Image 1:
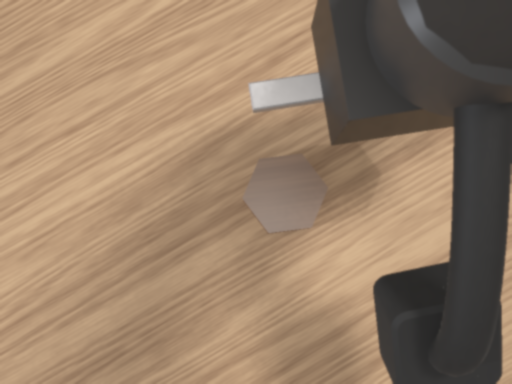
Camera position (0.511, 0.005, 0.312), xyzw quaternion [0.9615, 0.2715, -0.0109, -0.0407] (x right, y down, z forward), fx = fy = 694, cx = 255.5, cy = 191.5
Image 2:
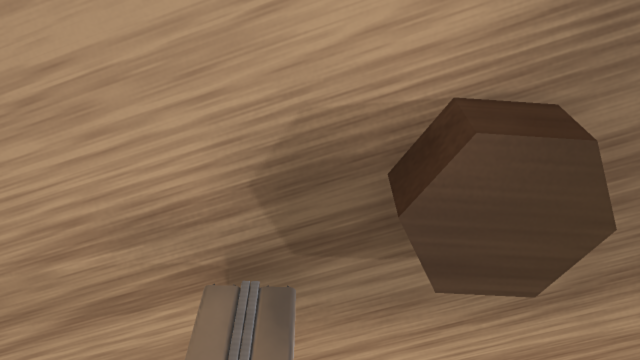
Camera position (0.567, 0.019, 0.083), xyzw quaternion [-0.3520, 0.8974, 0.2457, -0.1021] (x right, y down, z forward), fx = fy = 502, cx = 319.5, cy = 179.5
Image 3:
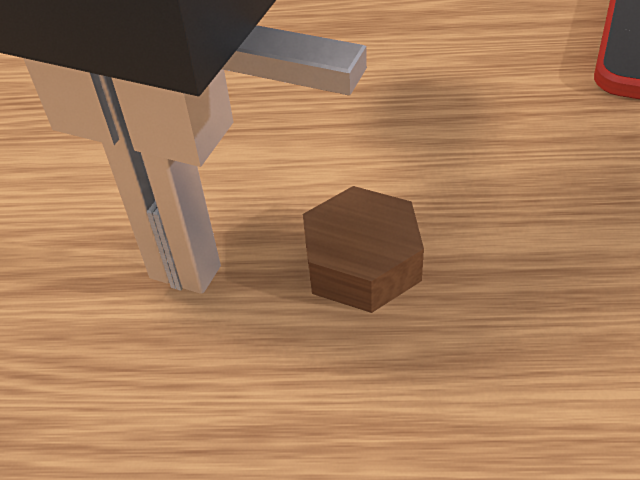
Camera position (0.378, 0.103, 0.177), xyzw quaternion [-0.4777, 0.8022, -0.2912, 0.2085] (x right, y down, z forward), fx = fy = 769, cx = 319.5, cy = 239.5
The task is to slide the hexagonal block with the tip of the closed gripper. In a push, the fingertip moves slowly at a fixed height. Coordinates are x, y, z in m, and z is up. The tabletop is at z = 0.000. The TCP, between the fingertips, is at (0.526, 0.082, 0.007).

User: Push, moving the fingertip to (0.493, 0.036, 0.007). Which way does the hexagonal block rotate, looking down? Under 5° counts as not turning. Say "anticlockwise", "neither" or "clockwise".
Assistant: anticlockwise
